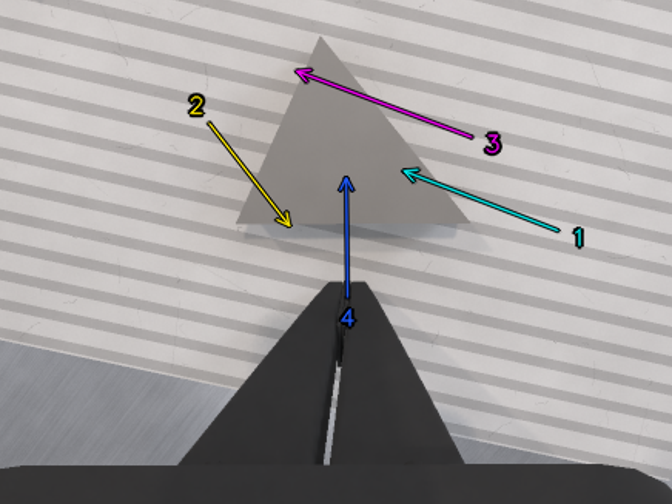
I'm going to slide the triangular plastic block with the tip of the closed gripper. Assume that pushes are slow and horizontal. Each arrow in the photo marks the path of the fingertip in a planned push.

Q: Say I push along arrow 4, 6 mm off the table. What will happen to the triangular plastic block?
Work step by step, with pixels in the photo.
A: The push goes from (347, 297) to (346, 177).
In the photo, it goes mostly up.
The center of mass is at (344, 159).
The push's line passes through the center of mass.
Pushing up, through the center of mass, slides it with almost no turn.
Answer: It slides along with almost no turn.
